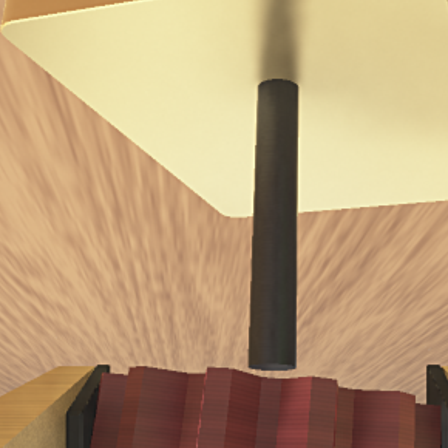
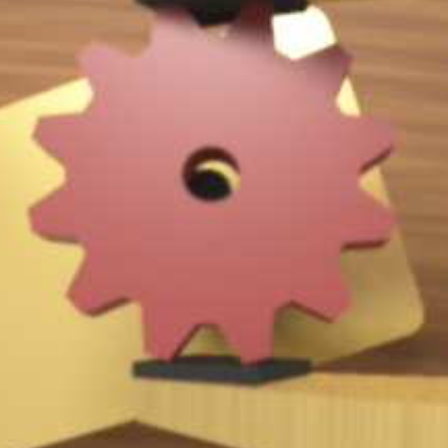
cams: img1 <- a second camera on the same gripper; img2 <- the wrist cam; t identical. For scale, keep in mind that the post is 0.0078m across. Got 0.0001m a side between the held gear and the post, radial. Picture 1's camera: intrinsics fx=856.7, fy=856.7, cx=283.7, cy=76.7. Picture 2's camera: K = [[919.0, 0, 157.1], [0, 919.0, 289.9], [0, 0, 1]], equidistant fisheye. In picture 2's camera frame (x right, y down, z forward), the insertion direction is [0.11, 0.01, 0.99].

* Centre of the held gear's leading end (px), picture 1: [271, 395]
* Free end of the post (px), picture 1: [272, 367]
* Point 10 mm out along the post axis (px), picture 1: [270, 435]
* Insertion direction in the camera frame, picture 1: [0.02, -0.89, 0.45]
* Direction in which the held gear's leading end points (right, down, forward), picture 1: [0.09, -0.89, 0.45]
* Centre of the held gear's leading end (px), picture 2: [214, 188]
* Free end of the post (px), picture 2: [207, 192]
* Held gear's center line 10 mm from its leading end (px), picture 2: [210, 175]
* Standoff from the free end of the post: 4.4 mm
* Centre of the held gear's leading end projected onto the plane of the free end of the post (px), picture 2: [215, 192]
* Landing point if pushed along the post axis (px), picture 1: [271, 366]
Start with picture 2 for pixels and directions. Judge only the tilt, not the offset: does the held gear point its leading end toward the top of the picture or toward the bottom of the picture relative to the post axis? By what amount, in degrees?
Down, 4.3°
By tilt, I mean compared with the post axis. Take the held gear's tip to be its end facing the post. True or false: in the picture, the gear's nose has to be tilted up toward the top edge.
True
